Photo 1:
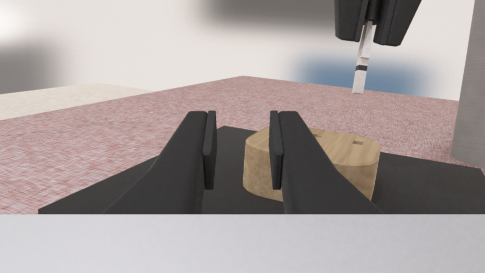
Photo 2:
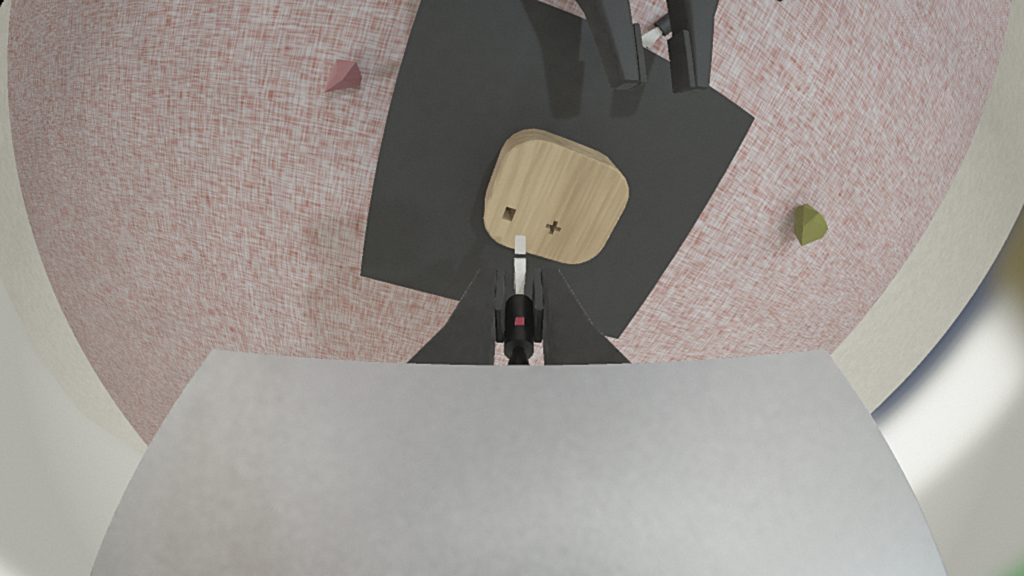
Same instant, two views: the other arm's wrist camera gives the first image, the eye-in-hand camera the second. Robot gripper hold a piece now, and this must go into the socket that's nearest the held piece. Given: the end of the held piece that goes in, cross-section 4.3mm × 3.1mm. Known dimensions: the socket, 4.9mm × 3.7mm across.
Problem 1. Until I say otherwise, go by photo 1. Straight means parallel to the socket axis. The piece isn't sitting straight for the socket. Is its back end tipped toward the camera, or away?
Away
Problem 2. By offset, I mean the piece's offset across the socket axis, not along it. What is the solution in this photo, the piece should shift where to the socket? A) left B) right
B
